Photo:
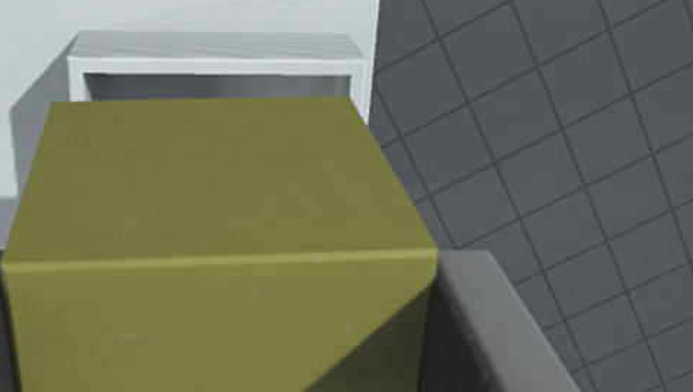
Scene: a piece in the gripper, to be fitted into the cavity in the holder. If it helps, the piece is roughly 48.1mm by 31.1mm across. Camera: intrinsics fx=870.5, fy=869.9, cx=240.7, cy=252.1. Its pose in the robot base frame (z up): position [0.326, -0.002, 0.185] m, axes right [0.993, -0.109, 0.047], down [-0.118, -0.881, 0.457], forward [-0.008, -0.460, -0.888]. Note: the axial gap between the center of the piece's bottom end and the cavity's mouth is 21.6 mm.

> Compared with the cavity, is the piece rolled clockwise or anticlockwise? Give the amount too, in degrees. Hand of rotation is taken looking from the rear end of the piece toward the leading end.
1 degree anticlockwise
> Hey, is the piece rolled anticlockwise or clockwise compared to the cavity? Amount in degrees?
1 degree anticlockwise
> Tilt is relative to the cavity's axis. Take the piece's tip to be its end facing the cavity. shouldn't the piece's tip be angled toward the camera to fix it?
no
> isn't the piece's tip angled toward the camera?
yes
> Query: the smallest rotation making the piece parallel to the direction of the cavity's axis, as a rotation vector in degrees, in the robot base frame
[-2, -2, 0]
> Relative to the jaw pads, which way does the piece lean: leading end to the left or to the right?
Left
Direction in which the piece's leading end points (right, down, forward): [-0.08, -0.48, 0.87]
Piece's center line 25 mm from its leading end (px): (211, 255)
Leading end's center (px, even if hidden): (203, 184)
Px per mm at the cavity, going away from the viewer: 4.8
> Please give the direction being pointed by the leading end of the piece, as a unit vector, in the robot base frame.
[-0.03, 0.04, -1.00]
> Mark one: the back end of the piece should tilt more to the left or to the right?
left
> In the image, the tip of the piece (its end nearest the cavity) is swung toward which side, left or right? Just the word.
left
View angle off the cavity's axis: 21 degrees
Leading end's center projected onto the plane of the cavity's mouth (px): (202, 141)
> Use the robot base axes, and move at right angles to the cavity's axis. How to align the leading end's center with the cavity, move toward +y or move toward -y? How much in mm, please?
3.6 mm -y
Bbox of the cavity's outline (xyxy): [82, 72, 351, 233]
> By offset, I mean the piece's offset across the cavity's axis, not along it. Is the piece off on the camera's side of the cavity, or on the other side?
the camera's side
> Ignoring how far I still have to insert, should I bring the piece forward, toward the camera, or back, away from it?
I should bring it back.
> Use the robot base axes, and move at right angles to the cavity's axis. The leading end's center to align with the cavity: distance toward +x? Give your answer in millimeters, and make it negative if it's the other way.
2.4
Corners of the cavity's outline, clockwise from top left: (82, 72), (351, 74), (338, 233), (92, 233)
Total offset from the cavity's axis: 4.3 mm
